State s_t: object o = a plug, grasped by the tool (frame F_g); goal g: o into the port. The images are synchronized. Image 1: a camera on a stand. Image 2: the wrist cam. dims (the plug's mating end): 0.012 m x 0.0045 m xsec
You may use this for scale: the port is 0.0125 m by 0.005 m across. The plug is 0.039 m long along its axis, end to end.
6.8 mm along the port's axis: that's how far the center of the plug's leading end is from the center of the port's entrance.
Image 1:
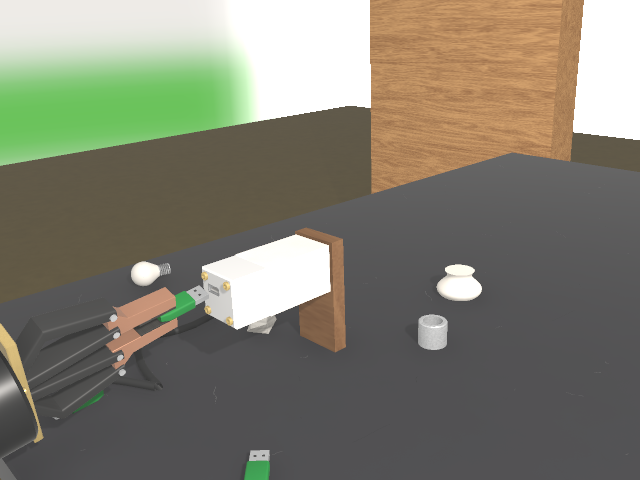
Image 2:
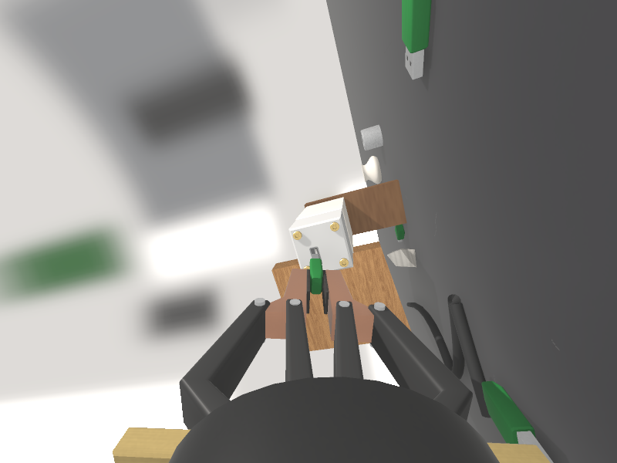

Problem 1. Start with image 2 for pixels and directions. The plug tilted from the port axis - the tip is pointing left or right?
Left
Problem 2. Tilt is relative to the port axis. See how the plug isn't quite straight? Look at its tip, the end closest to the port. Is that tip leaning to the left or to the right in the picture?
Left
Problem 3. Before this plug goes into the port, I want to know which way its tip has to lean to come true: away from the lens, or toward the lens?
Toward the lens
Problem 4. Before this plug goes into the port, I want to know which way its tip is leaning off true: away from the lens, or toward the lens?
Away from the lens
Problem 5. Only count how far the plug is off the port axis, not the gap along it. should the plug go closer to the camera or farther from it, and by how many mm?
closer to the camera, 2 mm
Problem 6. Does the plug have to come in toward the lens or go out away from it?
in
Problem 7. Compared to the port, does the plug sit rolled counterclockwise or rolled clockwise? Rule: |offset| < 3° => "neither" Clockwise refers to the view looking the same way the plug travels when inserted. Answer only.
Clockwise
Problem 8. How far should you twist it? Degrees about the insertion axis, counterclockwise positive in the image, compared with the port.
+18
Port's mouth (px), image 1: [213, 289]
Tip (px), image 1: [204, 291]
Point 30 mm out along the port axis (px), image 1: [177, 303]
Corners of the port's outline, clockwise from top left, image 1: [208, 284], [218, 289], [218, 295], [208, 290]
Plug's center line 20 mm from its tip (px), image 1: [180, 303]
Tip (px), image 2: [314, 262]
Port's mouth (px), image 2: [315, 256]
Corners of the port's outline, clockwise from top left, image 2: [310, 248], [317, 247], [321, 263], [314, 264]
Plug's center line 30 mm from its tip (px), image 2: [316, 279]
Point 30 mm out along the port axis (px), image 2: [310, 273]
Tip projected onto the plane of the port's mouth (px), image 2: [316, 258]
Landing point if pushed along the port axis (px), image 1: [212, 288]
